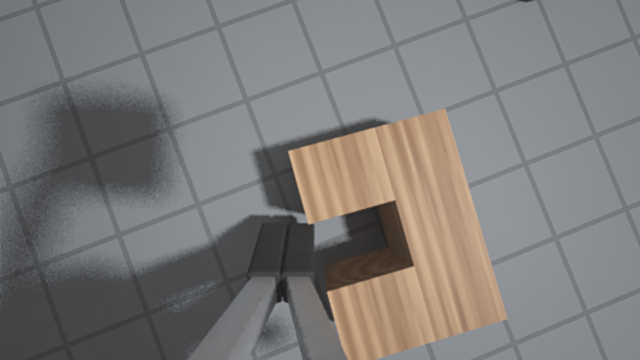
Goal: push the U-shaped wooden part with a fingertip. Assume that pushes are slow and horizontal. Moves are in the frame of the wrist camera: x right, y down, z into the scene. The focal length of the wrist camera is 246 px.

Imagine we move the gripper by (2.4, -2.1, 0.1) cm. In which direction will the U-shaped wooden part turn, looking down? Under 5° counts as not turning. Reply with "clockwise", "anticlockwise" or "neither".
clockwise

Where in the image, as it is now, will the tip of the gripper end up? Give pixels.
(347, 183)
